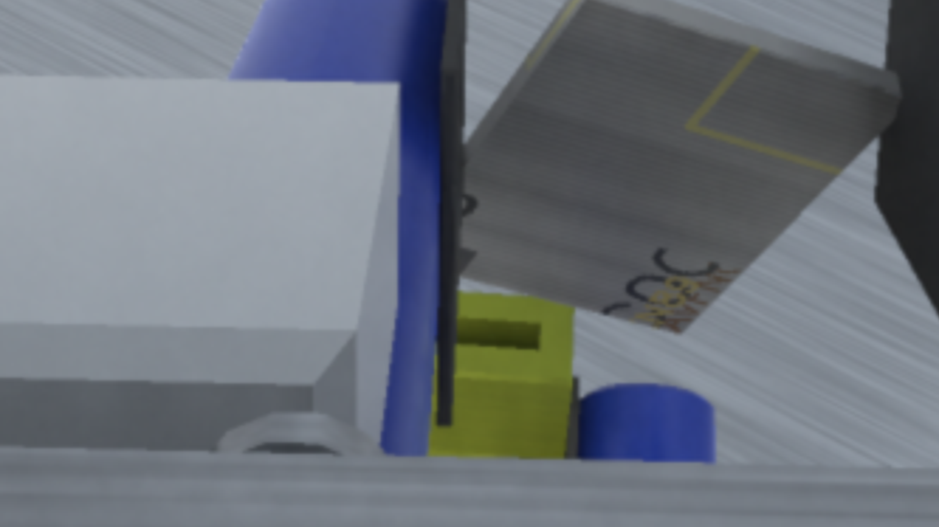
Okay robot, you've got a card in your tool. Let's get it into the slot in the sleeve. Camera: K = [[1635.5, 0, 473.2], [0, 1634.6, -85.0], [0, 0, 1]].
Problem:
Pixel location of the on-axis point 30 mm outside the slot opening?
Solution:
x=391, y=112
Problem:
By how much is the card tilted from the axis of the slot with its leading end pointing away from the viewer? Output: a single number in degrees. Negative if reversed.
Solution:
-1
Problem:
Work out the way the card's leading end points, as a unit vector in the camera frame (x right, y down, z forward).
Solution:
[-0.40, 0.65, 0.64]
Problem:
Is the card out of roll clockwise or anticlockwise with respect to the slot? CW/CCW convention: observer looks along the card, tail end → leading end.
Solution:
Anticlockwise
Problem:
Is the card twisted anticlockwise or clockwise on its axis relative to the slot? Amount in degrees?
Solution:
Anticlockwise, 3°
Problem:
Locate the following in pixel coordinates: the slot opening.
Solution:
x=398, y=326
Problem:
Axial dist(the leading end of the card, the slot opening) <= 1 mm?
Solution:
No
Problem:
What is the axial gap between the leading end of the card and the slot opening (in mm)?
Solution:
16.0 mm
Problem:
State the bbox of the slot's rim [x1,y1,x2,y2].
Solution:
[255, 302, 541, 350]
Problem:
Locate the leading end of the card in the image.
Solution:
x=541, y=288
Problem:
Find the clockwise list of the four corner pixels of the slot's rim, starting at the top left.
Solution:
x=260, y=302, x=541, y=323, x=539, y=350, x=255, y=329
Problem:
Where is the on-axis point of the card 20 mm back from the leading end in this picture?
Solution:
x=665, y=141
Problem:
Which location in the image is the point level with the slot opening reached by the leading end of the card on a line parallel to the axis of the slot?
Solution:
x=532, y=391
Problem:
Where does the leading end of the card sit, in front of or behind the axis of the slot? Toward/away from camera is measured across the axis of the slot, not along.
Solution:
In front
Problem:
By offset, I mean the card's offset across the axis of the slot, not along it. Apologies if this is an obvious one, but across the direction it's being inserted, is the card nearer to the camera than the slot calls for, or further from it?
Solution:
nearer
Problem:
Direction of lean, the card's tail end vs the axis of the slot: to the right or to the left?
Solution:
Right
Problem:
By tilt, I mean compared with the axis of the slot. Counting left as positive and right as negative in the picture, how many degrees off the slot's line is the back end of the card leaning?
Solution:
-23°
